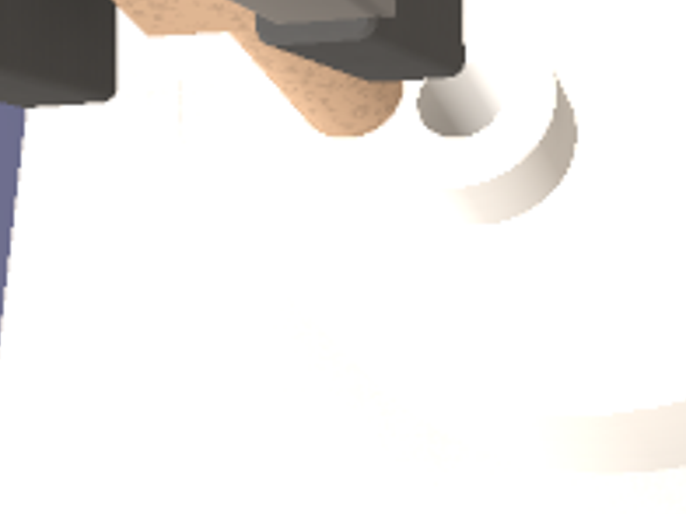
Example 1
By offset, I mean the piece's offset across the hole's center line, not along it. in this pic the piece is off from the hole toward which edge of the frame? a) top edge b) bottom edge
b
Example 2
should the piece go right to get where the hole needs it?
no
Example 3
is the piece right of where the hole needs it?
yes
